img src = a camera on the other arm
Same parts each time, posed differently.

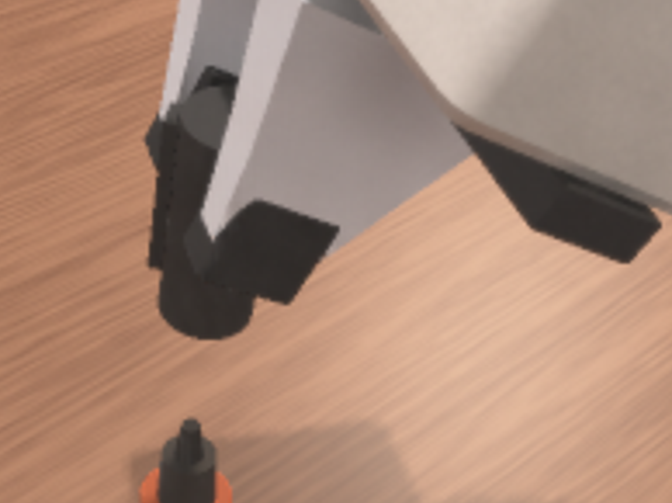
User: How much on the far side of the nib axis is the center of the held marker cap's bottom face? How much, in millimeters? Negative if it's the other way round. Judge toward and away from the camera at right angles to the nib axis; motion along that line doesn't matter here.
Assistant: +2.0
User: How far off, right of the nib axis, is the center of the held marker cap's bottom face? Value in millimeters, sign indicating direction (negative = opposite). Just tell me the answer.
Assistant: +1.0
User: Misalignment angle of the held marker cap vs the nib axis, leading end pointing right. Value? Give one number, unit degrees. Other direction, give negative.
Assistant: -4
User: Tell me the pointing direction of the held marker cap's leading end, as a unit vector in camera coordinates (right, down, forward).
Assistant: [-0.09, 0.64, 0.76]
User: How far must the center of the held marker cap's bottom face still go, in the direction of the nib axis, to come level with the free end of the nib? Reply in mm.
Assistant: 28.5 mm

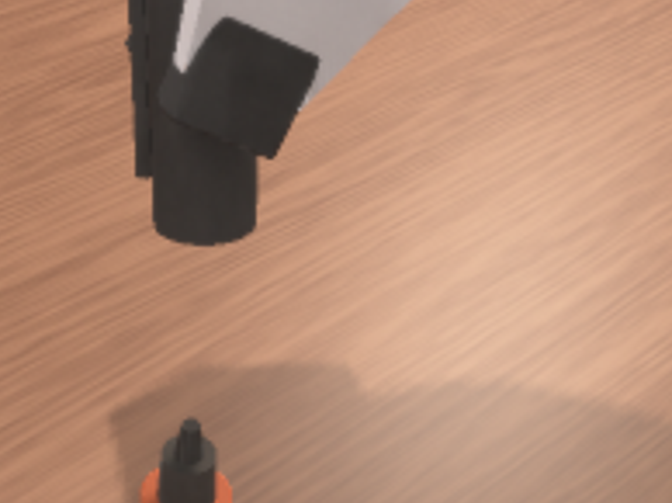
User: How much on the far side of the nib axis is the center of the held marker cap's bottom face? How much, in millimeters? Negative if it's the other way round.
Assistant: 0.0
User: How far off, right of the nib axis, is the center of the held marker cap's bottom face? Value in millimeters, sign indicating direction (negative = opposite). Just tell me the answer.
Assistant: 0.0
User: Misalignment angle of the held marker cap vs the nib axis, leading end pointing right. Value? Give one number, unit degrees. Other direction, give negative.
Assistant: +4
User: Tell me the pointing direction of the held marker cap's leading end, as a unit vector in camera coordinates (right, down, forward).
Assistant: [0.03, 0.84, 0.55]
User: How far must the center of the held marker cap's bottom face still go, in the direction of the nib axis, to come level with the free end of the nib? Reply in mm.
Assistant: 47.8 mm

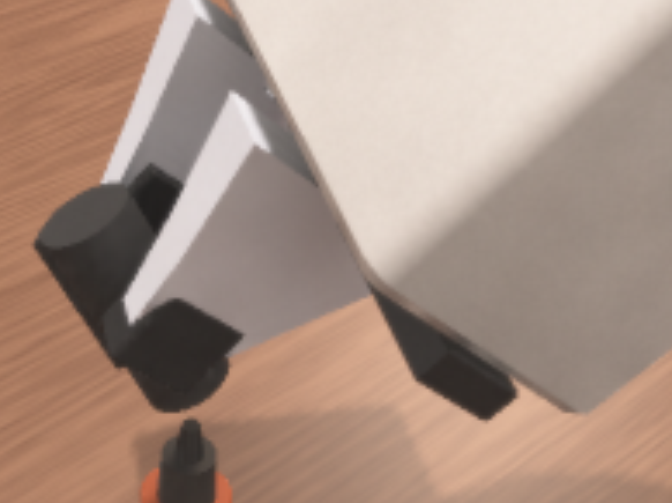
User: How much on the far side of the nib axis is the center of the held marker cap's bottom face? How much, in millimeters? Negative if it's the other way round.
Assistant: +1.2
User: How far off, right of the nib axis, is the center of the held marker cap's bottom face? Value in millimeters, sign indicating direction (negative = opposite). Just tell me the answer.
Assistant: -0.9
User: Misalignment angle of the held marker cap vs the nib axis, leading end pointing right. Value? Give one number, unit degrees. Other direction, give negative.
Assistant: +29
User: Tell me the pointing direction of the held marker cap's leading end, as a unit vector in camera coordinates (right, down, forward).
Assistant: [0.45, 0.69, 0.57]
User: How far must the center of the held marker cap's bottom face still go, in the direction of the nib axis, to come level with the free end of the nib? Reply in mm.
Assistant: 10.6 mm

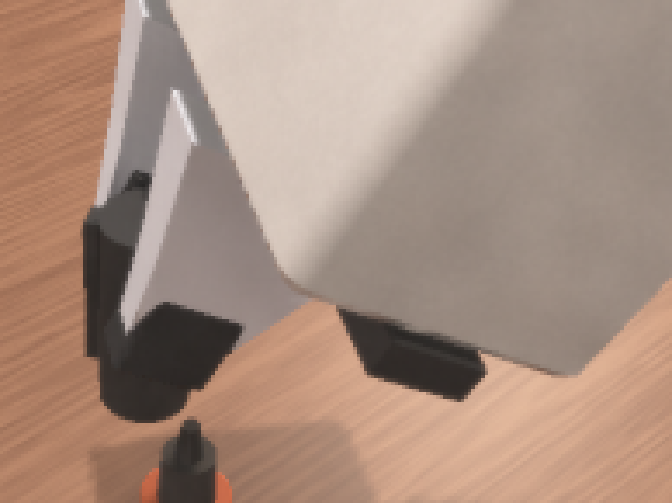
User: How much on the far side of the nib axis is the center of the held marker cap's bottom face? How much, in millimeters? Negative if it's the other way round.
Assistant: +0.6
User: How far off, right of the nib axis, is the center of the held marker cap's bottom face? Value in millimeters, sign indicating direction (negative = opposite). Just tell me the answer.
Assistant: -9.3
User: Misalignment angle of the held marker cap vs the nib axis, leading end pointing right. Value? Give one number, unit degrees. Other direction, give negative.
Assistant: 0
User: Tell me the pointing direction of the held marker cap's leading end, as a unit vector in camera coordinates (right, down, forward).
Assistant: [-0.03, 0.70, 0.71]
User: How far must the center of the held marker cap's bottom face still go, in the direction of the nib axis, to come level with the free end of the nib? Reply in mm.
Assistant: 7.7 mm

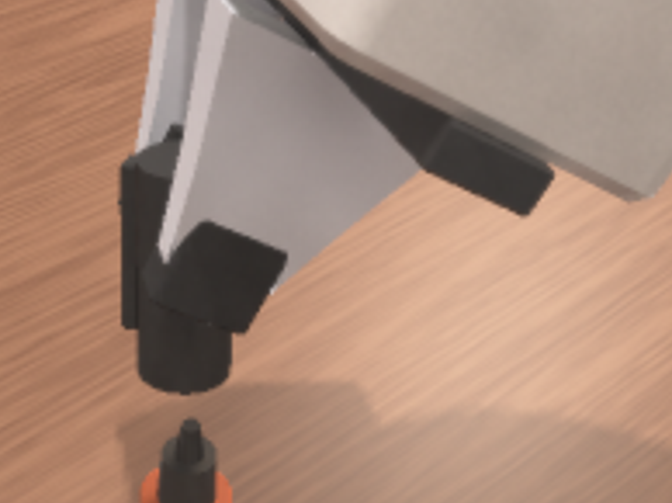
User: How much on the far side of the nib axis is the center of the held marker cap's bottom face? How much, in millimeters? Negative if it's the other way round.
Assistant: -3.5
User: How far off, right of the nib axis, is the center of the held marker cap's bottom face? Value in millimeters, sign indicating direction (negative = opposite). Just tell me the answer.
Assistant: -2.1
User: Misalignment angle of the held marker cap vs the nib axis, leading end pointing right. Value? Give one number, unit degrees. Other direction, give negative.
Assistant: +2
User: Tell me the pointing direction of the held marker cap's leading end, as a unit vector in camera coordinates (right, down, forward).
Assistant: [-0.01, 0.83, 0.56]
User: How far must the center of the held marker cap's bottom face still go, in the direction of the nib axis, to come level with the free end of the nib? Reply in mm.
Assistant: 17.9 mm

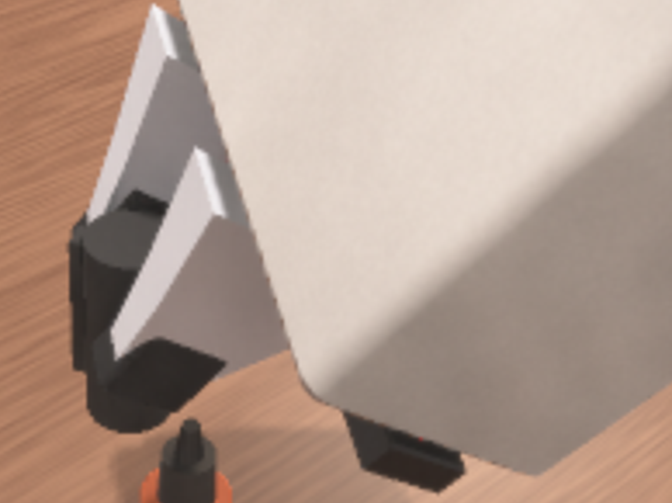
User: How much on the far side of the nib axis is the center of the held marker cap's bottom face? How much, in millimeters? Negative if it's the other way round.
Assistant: +4.8
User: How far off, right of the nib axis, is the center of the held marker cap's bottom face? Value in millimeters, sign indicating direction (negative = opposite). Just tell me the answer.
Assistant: -12.3
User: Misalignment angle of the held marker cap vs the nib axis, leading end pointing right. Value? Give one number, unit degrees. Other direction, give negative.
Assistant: 0
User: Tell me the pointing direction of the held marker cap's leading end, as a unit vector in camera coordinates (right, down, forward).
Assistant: [-0.03, 0.70, 0.71]
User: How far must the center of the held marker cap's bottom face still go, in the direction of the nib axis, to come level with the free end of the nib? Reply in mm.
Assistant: 0.5 mm

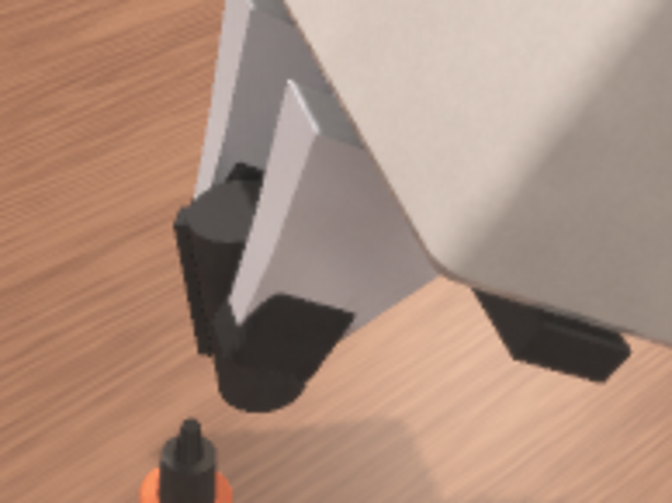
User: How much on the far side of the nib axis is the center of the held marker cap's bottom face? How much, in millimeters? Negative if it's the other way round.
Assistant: +4.1
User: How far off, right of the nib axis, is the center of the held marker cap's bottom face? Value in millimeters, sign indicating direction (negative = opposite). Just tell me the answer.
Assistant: +13.0
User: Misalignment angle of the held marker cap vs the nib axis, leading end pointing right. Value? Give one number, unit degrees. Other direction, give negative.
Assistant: +11
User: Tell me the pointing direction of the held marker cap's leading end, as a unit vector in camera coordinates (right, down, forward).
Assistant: [0.16, 0.69, 0.70]
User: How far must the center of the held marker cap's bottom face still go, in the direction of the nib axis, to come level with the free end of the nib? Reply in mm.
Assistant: 9.4 mm

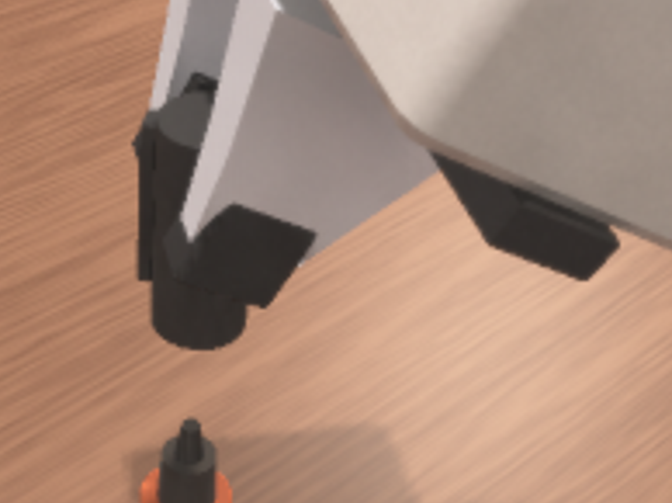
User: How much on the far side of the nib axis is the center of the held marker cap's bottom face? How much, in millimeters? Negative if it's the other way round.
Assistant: 0.0
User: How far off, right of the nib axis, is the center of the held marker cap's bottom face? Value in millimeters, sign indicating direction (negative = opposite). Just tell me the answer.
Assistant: 0.0
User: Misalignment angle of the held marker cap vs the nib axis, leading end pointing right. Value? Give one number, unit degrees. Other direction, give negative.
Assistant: 0
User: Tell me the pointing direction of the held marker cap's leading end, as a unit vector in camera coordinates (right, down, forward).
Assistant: [-0.03, 0.70, 0.71]
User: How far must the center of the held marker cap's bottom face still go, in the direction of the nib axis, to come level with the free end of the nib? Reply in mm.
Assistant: 27.0 mm
